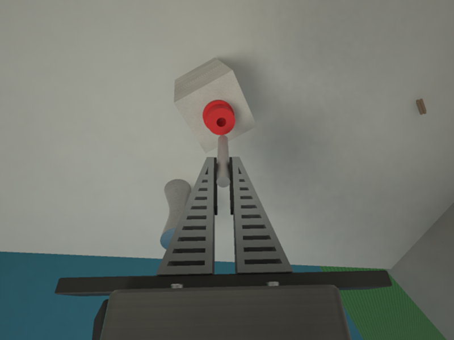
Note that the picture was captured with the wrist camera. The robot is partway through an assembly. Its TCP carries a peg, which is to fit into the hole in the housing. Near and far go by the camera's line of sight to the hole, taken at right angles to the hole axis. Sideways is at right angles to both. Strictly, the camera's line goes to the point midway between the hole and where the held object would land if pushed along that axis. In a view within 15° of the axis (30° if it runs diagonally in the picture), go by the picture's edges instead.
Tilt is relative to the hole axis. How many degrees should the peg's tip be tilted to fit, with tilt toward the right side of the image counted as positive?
-9.1°
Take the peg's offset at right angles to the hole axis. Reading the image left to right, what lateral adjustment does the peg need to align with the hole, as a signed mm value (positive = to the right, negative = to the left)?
+4 mm
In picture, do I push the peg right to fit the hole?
Yes
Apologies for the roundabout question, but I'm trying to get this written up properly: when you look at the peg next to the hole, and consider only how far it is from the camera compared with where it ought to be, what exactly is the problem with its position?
It's too far from the camera
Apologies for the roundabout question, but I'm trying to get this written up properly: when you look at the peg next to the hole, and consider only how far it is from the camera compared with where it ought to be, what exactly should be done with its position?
Move it closer to the camera
